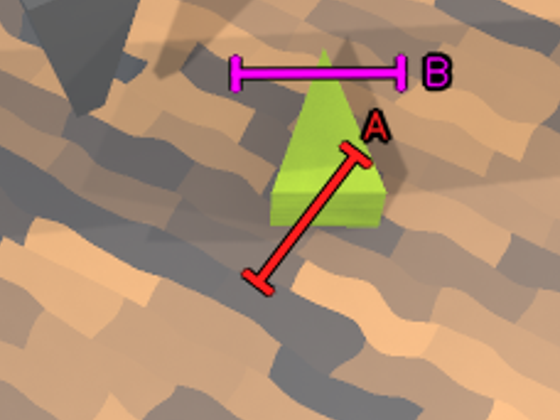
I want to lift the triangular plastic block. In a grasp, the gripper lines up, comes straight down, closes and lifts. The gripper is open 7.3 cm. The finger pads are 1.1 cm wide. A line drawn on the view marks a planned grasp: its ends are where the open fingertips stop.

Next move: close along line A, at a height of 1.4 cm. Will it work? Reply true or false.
false
